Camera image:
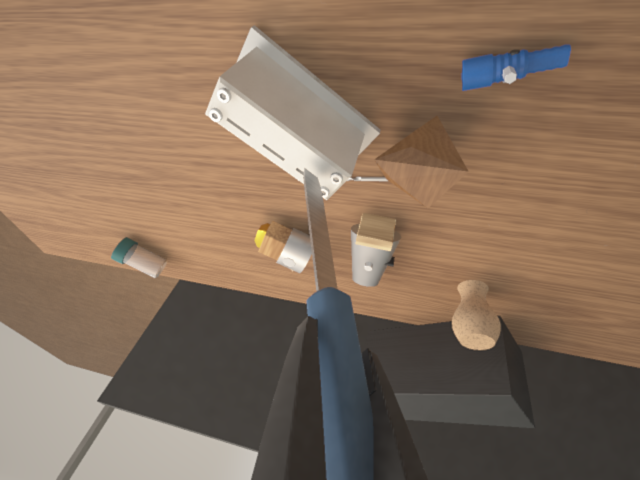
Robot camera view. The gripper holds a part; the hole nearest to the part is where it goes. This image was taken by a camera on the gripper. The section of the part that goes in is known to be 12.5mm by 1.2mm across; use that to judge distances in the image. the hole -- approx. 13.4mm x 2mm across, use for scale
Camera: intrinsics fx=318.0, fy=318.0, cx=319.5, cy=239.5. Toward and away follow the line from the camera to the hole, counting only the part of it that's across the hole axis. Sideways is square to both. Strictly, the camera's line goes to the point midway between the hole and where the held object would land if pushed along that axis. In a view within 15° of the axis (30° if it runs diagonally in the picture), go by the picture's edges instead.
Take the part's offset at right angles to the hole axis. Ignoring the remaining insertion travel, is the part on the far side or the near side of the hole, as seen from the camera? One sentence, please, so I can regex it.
It is on the near side.

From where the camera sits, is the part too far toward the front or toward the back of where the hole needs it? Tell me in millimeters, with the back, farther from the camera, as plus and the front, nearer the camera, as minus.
-5.4 mm

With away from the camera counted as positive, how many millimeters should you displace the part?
5.4 mm

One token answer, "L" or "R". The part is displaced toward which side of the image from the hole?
R

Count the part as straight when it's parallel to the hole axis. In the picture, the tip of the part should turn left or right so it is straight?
right

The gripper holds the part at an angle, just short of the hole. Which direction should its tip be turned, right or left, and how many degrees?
Right, 21 degrees

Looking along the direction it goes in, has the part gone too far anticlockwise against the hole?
No

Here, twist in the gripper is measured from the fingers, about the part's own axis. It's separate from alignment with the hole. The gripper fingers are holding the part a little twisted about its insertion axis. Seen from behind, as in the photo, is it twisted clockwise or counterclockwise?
Clockwise

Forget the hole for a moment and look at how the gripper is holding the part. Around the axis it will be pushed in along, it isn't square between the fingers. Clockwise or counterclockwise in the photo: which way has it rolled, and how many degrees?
clockwise, 13 degrees

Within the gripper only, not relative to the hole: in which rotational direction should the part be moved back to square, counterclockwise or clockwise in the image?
Counterclockwise
